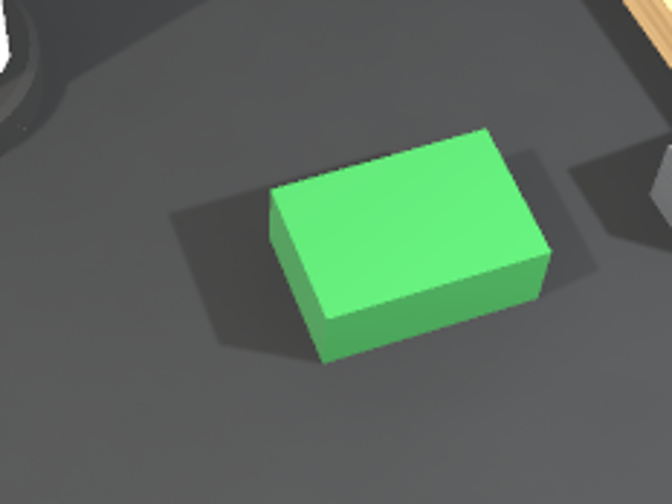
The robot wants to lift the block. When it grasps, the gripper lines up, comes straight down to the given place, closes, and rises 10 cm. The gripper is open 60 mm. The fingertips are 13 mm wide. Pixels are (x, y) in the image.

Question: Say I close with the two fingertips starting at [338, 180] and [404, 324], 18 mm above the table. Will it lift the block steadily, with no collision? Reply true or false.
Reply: true
